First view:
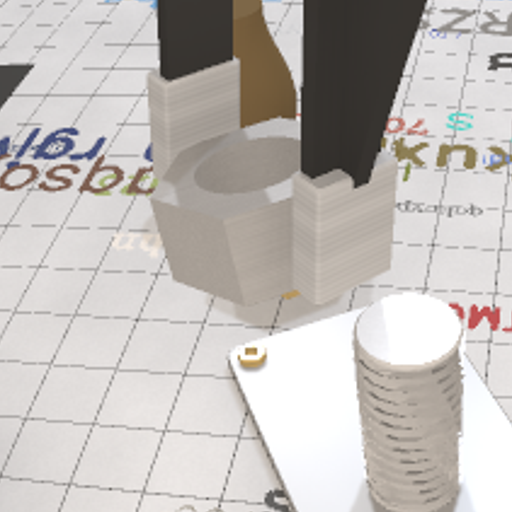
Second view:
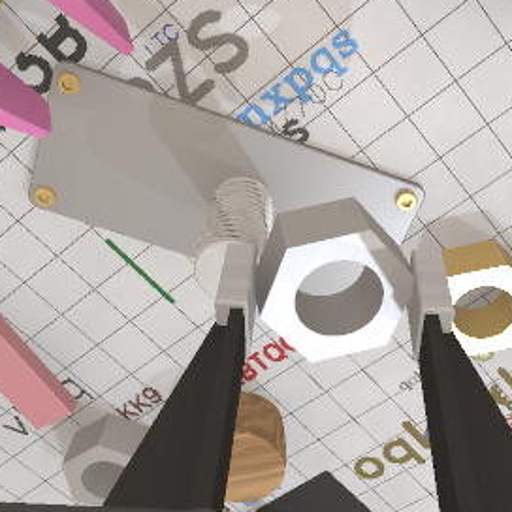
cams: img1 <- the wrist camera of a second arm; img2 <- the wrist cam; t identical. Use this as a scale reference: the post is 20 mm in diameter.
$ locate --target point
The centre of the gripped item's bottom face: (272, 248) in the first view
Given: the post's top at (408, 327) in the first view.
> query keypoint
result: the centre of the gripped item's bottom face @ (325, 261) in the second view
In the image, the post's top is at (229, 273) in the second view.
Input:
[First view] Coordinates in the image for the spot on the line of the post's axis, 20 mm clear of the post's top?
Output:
(405, 238)

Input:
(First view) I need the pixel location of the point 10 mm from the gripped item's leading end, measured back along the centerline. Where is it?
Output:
(260, 199)

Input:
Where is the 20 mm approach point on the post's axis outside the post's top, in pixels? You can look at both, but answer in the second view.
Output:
(220, 316)

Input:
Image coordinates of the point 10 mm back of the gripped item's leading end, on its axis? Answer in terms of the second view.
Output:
(333, 282)

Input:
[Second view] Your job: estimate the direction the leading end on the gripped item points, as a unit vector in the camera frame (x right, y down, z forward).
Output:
[-0.14, -0.47, 0.87]

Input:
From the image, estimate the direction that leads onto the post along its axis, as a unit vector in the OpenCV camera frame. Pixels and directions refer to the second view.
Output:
[0.03, -0.47, 0.88]

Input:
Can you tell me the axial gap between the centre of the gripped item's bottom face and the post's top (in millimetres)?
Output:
9

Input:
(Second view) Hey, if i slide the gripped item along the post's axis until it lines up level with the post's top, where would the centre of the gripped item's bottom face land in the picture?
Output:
(325, 243)

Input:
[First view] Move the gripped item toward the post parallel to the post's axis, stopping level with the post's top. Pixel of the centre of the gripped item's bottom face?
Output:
(277, 285)

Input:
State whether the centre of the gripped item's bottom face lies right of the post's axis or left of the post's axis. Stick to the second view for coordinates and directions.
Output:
right

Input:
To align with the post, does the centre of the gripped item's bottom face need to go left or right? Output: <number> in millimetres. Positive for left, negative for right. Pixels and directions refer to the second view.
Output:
24

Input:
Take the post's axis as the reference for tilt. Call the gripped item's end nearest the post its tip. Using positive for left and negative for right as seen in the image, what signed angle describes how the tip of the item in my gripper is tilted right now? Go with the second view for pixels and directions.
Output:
10°

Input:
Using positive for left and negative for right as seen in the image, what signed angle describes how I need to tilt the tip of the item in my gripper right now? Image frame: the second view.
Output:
-10°

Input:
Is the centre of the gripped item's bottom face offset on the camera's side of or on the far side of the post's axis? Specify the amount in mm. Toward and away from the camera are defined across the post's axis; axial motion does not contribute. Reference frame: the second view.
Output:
12 mm to the camera's side

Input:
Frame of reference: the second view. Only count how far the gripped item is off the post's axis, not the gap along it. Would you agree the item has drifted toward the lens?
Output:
Yes
